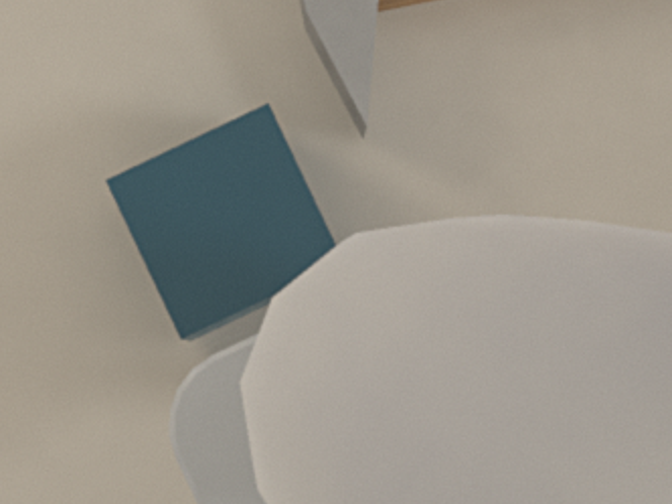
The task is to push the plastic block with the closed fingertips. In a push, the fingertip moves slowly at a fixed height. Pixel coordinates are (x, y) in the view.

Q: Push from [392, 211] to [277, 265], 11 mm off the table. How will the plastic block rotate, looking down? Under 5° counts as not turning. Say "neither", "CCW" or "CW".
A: CW
